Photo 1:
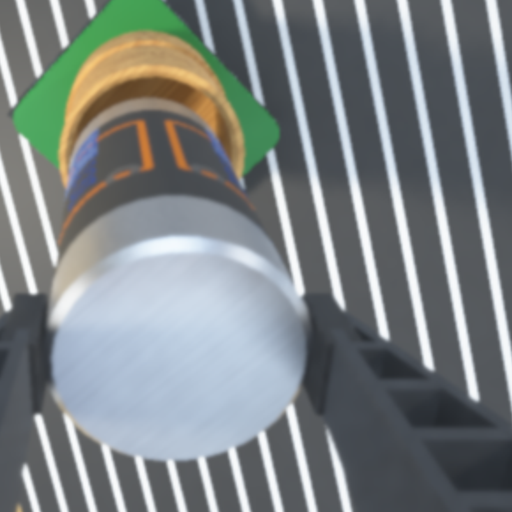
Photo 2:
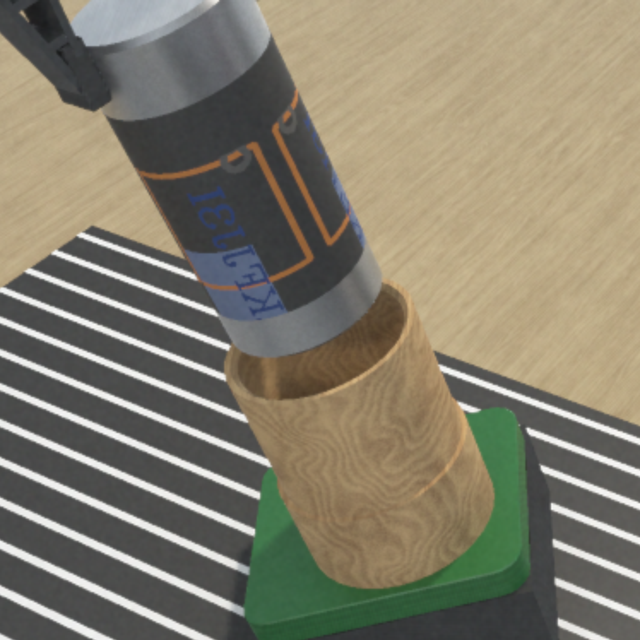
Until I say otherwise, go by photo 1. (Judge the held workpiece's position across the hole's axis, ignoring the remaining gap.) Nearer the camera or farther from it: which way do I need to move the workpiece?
Nearer the camera.

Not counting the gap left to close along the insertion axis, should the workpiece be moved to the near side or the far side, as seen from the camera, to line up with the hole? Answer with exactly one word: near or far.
near

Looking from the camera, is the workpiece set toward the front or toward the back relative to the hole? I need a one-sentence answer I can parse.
It is set toward the back.

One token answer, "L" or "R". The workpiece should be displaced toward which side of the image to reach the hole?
R

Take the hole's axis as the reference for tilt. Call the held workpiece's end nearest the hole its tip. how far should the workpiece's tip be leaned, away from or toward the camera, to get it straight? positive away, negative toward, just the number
+2°
